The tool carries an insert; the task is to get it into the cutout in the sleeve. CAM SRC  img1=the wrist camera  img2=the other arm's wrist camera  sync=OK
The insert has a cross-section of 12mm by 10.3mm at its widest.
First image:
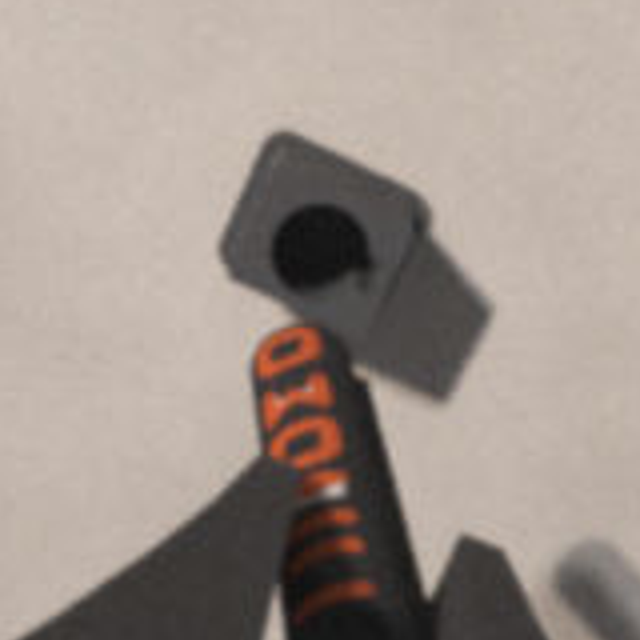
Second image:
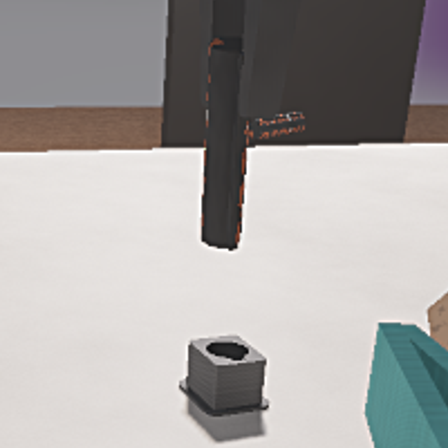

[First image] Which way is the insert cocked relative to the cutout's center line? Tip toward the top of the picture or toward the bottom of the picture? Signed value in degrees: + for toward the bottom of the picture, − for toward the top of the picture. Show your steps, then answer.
Tip at (300, 368)
30 mm back along its center line: (331, 525)
If it were straight, that would be at (290, 470)
The difference has a component of 58.2 px toward the bottom of the picture
At about 11.12 px/mm, that's 58.2 / 11.12 = 5.2 mm
Its tail end leans asin(5.2 / 30) = 10° that way, so its tip points toward the top of the picture
So: -10
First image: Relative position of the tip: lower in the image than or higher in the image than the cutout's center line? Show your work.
Tip at (300, 368), cutout at (320, 253)
Gap along the axis ≈ 31.2 mm
Pushed straight in, it lands at (308, 295)
Its miss has a component of 42.1 px toward the bottom of the picture
Scale that way ≈ 8.28 px/mm
Offset = 42.1 / 8.28 = 5.1 mm
So: lower
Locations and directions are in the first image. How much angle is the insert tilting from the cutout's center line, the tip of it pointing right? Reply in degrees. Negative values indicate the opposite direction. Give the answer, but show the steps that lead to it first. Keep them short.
Tip at (300, 368)
30 mm back along its center line: (331, 525)
If it were straight, that would be at (290, 470)
The difference has a component of 38.8 px right
At about 11.92 px/mm, that's 38.8 / 11.92 = 3.3 mm
Its tail end leans asin(3.3 / 30) = 6° that way, so its tip points left
So: -6
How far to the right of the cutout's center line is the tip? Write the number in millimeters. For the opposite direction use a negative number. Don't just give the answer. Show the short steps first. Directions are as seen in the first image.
Tip at (300, 368), cutout at (320, 253)
Gap along the axis ≈ 31.2 mm
Pushed straight in, it lands at (308, 295)
Its miss has a component of 13.0 px left
Scale that way ≈ 8.4 px/mm
Offset = 13.0 / 8.4 = 1.5 mm
So: -1.5
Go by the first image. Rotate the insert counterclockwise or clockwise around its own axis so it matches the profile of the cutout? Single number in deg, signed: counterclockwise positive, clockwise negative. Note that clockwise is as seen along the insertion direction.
-3
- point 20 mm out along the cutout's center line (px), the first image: (317, 292)
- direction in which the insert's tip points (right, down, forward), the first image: [-0.14, -0.52, 0.84]
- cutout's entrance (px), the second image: (227, 349)
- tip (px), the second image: (220, 239)
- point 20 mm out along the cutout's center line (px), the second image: (233, 278)
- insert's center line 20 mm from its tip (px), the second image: (225, 165)
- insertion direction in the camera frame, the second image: [-0.05, 0.90, 0.43]
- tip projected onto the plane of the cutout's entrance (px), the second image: (211, 352)
